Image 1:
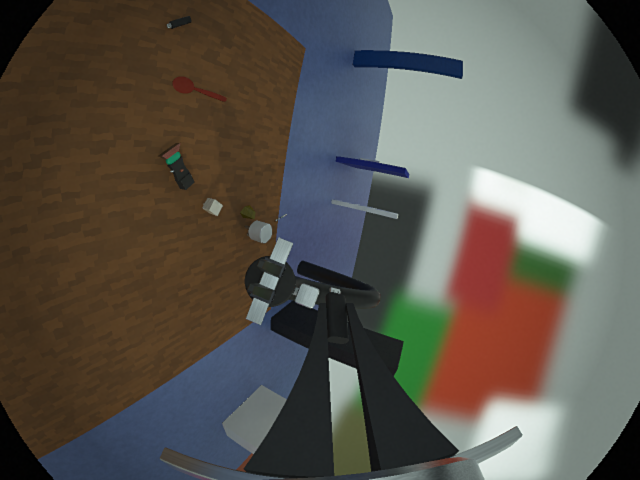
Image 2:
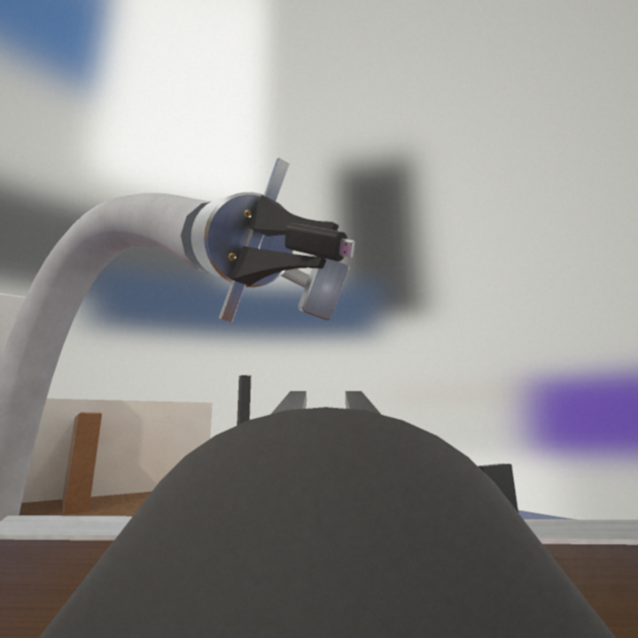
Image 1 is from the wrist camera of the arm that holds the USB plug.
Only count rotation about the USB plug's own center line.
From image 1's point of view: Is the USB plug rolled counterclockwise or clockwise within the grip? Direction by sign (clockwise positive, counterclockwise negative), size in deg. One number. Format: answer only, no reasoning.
20

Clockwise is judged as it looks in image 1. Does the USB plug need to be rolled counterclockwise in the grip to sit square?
Yes

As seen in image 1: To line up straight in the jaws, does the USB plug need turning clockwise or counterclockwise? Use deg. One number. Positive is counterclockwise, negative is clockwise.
20
